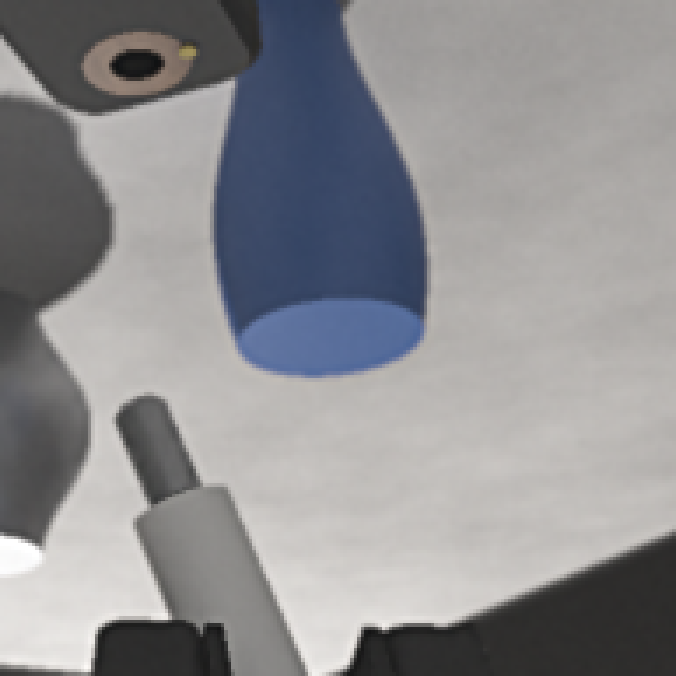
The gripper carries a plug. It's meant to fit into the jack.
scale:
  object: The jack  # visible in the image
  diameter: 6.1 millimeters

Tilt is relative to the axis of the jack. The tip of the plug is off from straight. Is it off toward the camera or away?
toward
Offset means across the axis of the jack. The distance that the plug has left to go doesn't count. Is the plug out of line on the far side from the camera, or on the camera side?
On the far side from the camera, 1 mm.
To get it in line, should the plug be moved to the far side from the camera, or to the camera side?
To the camera side, 1 mm.
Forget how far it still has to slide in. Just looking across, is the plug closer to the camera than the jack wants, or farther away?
farther away
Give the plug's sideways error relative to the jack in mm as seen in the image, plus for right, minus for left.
-2 mm
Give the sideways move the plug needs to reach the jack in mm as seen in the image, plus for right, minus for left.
+2 mm
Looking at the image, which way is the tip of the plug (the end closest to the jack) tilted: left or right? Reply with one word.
left
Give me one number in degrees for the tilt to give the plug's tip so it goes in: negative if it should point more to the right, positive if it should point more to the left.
-19°
